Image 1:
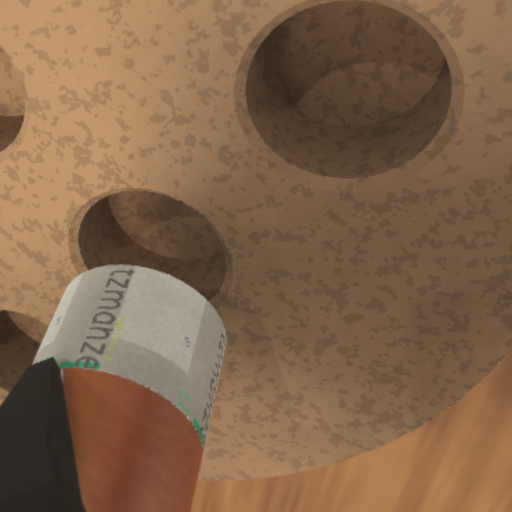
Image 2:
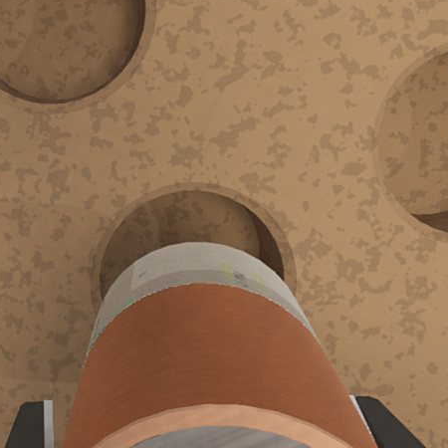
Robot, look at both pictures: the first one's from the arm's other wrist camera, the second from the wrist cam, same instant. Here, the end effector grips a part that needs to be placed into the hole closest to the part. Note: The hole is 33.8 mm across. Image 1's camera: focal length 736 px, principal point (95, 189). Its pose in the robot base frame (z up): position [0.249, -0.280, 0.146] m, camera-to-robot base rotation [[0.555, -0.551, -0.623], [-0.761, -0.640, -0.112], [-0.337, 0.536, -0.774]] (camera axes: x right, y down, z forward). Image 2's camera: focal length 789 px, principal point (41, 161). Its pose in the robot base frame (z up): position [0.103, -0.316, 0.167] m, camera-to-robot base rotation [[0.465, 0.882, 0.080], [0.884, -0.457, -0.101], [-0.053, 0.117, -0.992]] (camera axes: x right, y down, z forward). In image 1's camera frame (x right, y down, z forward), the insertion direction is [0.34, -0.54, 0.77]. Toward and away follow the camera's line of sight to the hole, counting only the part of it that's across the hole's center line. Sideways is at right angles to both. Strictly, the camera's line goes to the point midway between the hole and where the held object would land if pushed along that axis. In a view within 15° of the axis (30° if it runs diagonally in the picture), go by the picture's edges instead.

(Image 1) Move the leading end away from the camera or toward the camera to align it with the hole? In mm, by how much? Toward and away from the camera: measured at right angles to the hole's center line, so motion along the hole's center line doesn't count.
Away, 1.7 mm
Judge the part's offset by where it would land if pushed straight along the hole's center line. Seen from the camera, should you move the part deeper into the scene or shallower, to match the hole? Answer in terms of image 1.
Deeper
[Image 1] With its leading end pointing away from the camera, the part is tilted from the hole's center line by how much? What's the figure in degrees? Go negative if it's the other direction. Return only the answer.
-4
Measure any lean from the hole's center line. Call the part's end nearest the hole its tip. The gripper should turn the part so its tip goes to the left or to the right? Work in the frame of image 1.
So the tip goes to the right.
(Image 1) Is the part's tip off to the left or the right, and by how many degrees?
The left, 4°
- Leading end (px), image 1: (142, 324)
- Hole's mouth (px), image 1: (147, 260)
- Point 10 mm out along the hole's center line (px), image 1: (134, 289)
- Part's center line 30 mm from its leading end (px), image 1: (97, 460)
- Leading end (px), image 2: (198, 343)
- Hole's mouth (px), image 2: (192, 283)
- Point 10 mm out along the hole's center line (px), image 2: (200, 299)
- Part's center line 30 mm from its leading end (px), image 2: (208, 429)
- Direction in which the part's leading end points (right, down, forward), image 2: [0.16, -0.12, 0.98]
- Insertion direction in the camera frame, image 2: [0.05, -0.12, 0.99]
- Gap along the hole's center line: 19.6 mm
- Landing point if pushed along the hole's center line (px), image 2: (183, 306)
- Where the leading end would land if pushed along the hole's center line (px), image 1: (168, 263)
